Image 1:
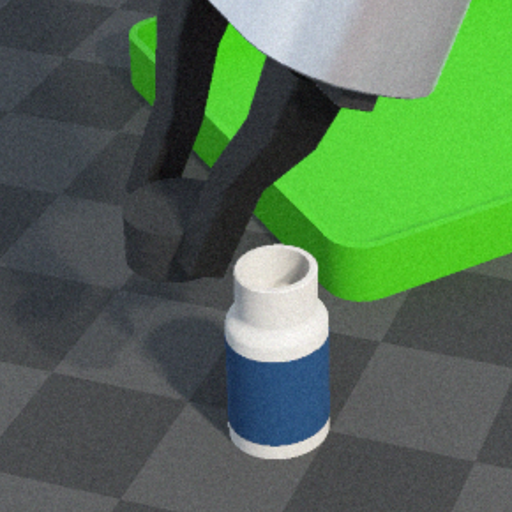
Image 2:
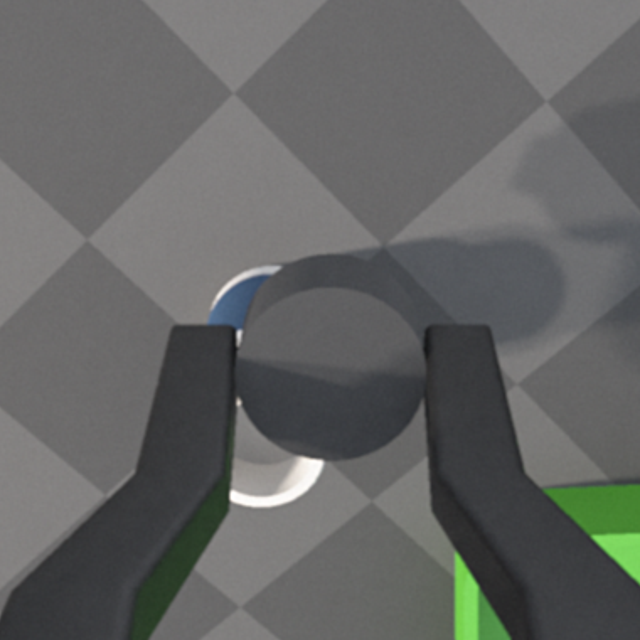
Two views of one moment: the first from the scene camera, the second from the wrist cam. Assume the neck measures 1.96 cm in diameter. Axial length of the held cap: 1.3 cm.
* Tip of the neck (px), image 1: (275, 267)
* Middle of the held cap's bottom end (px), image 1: (178, 253)
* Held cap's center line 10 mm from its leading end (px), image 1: (176, 216)
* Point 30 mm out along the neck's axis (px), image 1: (272, 157)
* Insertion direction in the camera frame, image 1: [-0.04, 0.90, 0.42]
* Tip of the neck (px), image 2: (259, 450)
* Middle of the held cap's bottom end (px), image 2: (331, 337)
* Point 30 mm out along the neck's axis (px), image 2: (244, 568)
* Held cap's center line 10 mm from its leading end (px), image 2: (330, 367)
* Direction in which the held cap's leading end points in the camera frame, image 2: [0.00, -0.43, 0.90]
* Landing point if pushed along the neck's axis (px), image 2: (331, 325)
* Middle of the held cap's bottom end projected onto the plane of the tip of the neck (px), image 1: (178, 267)

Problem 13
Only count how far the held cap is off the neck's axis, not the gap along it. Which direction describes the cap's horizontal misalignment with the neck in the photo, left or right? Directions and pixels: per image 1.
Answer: Left

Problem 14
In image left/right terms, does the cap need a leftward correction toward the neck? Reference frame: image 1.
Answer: No

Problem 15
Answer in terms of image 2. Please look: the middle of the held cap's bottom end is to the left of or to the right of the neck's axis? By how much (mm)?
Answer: 8.8 mm right
